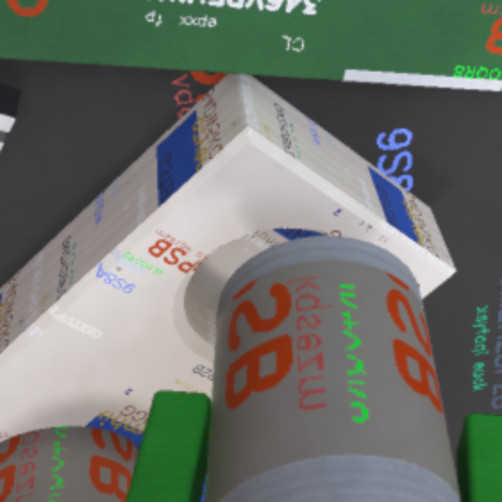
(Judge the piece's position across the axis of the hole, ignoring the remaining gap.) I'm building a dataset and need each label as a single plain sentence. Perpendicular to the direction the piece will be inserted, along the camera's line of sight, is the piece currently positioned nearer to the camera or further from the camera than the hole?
It is positioned nearer to the camera.
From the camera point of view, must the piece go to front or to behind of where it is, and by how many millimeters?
To behind, 18 mm
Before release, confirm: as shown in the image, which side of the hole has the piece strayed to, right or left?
Right
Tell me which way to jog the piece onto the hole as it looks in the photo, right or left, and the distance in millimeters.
Left, 7 millimeters
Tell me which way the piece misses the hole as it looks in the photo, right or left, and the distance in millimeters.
Right, 7 millimeters
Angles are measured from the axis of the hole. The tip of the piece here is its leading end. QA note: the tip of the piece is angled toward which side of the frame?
Right
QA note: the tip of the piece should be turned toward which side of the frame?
Left
